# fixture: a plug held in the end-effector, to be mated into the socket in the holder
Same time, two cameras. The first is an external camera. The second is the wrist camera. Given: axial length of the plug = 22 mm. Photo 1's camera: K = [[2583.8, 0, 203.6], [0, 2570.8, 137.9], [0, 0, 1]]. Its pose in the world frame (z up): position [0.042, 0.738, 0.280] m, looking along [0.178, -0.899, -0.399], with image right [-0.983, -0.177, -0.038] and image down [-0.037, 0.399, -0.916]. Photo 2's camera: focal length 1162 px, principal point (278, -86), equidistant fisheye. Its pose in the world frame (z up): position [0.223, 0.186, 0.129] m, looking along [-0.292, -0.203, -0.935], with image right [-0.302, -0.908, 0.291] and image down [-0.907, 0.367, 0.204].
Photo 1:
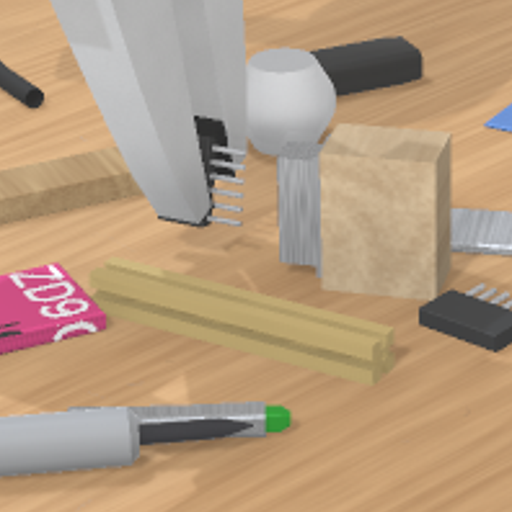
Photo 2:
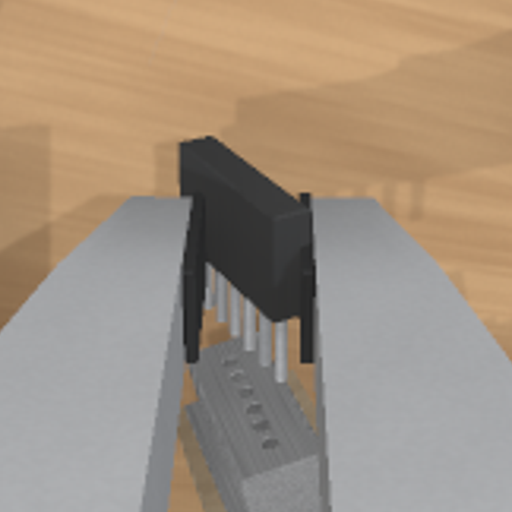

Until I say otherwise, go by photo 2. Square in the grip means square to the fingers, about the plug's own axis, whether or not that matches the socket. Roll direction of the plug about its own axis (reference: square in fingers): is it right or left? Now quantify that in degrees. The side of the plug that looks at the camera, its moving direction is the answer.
30° right
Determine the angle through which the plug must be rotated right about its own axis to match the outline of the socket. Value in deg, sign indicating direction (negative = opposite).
-13
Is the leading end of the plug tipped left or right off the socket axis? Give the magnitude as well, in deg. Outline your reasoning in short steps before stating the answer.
Leading end at (243, 340)
20 mm back along its center line: (240, 186)
If it were straight, that would be at (203, 194)
The difference has a component of 38.3 px right
At about 9.33 px/mm, that's 38.3 / 9.33 = 4.1 mm
Its tail end leans asin(4.1 / 20) = 12° that way, so its leading end points left
Answer: 12° left
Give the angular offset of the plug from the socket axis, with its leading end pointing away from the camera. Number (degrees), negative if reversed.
-1
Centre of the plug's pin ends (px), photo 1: (243, 189)
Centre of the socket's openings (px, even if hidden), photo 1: (283, 201)
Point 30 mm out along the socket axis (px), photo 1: (163, 190)
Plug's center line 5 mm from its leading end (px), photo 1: (224, 185)
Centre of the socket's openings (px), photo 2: (249, 400)
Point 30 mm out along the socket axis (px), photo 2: (191, 191)
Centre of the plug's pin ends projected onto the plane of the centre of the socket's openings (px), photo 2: (261, 406)
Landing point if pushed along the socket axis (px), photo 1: (284, 192)
